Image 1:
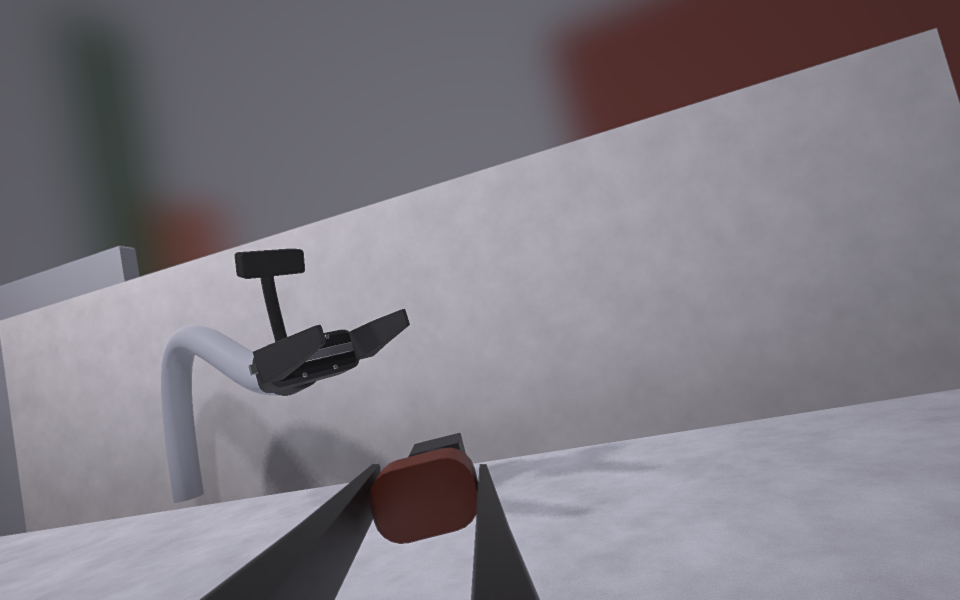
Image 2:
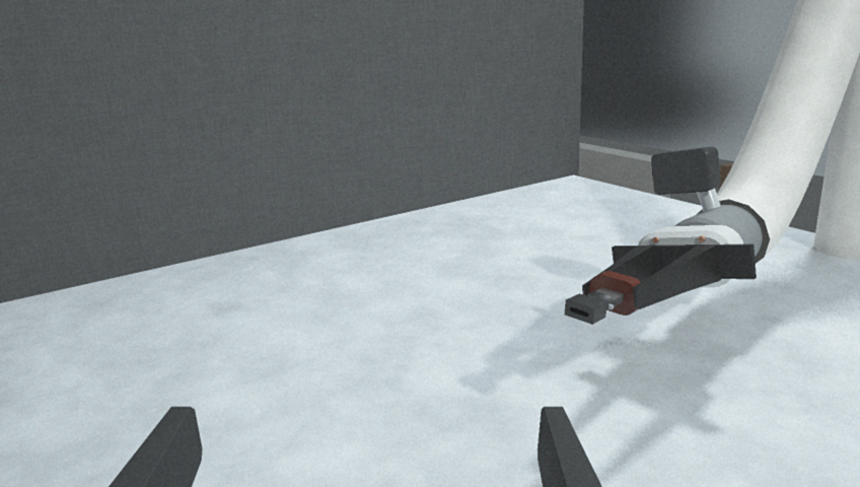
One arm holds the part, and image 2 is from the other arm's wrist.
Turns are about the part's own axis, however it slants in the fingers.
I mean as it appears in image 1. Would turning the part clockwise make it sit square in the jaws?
yes

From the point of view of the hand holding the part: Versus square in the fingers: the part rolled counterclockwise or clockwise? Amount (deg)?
14.2 degrees counterclockwise

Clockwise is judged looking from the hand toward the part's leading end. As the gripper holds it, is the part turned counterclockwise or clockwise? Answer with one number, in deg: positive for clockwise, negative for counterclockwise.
-14.2

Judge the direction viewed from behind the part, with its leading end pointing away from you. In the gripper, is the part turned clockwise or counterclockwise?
counterclockwise

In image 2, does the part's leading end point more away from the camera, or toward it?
toward
